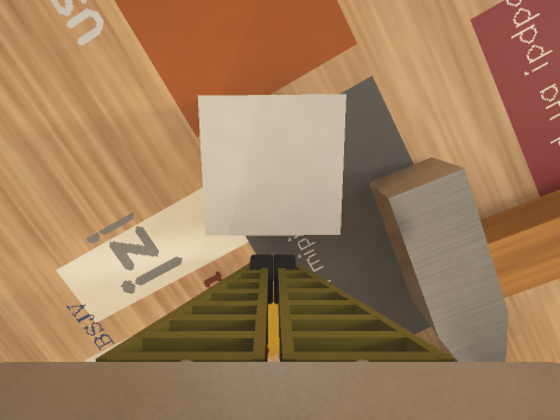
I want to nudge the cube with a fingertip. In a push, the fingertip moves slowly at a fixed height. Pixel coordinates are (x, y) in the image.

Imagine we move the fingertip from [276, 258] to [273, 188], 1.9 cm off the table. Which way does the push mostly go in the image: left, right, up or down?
up

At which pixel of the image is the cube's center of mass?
[272, 158]

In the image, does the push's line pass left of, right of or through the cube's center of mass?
Through it

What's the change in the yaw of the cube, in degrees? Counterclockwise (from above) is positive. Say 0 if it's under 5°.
0
